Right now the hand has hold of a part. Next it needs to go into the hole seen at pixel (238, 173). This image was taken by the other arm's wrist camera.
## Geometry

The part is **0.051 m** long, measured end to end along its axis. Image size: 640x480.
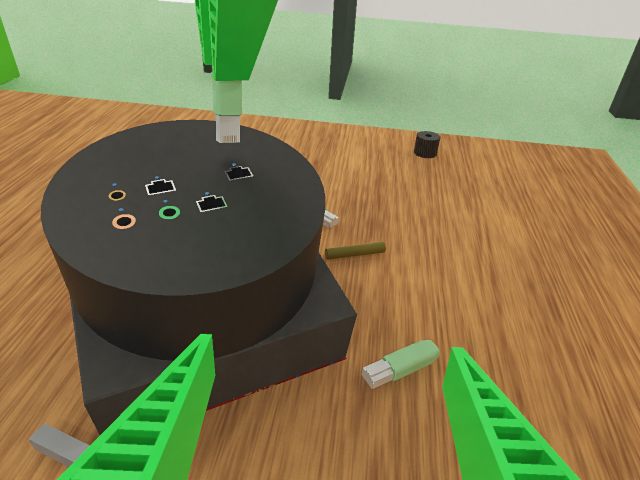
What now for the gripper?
Swing the part's rear end 22 degrees closer to the camera, pivoting on its leading end. Move the part 5.5 mm right and 16.7 mm closer to the camera. Then slide it straight in.
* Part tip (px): (228, 141)
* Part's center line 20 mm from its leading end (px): (227, 104)
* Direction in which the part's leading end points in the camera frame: [-0.07, 0.92, 0.39]
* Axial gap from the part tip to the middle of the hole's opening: 9.7 mm
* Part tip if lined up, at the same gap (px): (238, 159)
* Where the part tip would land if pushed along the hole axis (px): (228, 156)
